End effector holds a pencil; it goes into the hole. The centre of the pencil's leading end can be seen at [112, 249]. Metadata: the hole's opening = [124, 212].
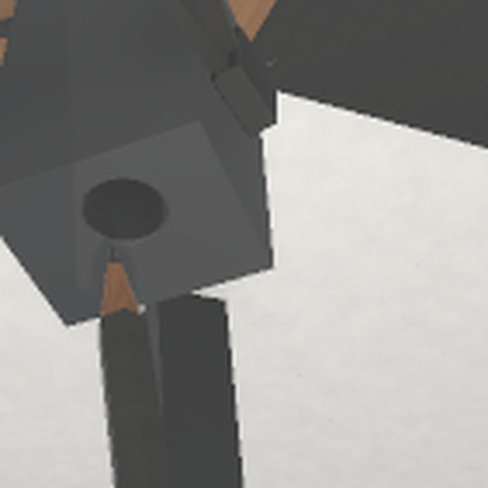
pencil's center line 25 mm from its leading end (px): [124, 343]
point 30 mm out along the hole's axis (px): [117, 328]
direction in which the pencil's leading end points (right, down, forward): [-0.12, -0.58, 0.81]
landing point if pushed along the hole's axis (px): [114, 217]
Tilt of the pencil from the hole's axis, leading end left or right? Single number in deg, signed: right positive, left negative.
-7
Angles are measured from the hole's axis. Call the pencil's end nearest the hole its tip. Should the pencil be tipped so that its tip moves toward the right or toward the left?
Its tip should move toward the right.
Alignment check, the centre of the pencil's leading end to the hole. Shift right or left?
right
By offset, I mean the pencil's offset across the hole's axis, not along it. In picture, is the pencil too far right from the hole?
No
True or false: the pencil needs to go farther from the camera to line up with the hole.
False
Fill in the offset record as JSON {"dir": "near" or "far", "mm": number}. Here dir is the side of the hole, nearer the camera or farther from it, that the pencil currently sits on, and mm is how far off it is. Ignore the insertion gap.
{"dir": "far", "mm": 2}
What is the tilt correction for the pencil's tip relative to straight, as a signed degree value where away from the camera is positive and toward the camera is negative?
-5°
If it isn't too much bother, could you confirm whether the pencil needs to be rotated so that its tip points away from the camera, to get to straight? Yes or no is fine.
No
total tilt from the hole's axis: 8 degrees
